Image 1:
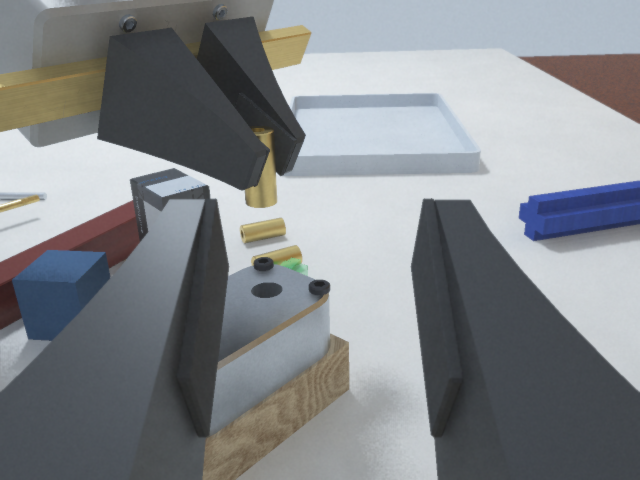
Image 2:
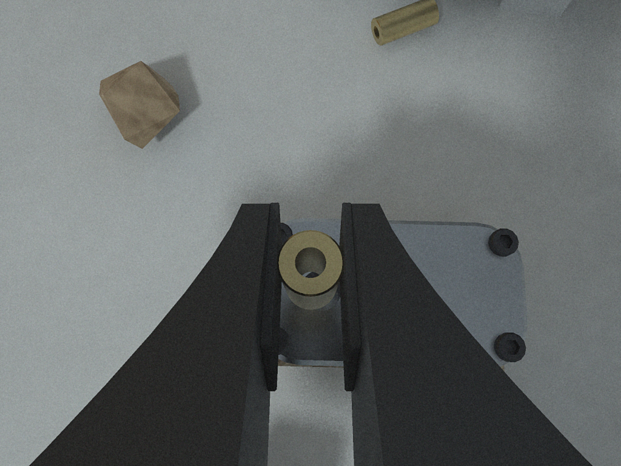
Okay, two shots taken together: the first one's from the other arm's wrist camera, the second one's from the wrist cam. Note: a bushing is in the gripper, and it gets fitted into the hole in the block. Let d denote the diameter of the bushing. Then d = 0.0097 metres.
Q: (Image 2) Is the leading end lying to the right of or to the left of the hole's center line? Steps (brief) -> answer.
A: Leading end at [311, 283], hole at [320, 290]
Gap along the axis ≈ 28.8 mm
Pushed straight in, it lands at [311, 298]
Its miss has a component of 9.8 px to the left
Scale that way ≈ 4.09 px/mm
Offset = 9.8 / 4.09 = 2.4 mm
Final answer: left
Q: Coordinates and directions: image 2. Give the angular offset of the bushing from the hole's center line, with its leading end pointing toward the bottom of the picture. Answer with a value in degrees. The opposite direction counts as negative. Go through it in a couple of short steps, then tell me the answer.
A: Leading end at [311, 283]
20 mm back along its center line: [310, 265]
If it were straight, that would be at [311, 266]
The difference has a component of 1.2 px toward the top of the picture
At about 6.71 px/mm, that's 1.2 / 6.71 = 0.2 mm
Its back end leans asin(0.2 / 20) = 1° that way, so its leading end points toward the bottom of the picture
Final answer: 1
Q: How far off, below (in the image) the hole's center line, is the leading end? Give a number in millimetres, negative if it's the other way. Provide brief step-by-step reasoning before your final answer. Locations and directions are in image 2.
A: Leading end at [311, 283], hole at [320, 290]
Gap along the axis ≈ 28.8 mm
Pushed straight in, it lands at [311, 298]
Its miss has a component of 8.6 px toward the bottom of the picture
Scale that way ≈ 4.09 px/mm
Offset = 8.6 / 4.09 = 2.1 mm
Final answer: 2.1
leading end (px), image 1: [261, 201]
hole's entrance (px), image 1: [266, 290]
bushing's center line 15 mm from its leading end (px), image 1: [258, 154]
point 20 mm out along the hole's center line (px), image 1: [262, 232]
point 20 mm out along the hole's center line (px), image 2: [322, 278]
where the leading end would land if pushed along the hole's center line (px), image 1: [267, 285]
